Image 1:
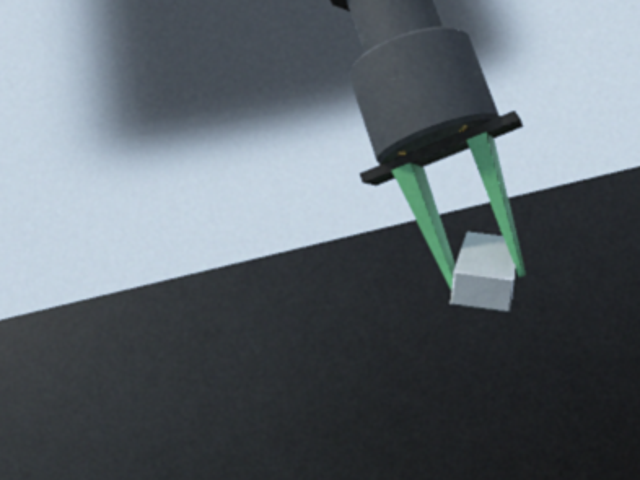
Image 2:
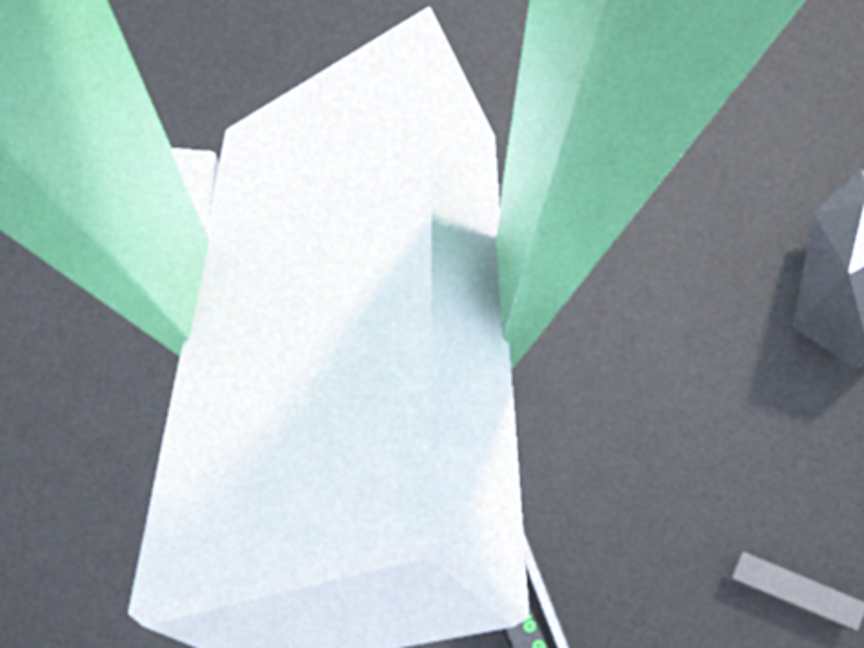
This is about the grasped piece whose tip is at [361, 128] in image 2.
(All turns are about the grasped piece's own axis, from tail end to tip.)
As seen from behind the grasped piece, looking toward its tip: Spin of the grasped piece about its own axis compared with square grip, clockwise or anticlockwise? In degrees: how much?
Anticlockwise, 29 deg
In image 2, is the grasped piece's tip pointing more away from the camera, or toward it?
Away
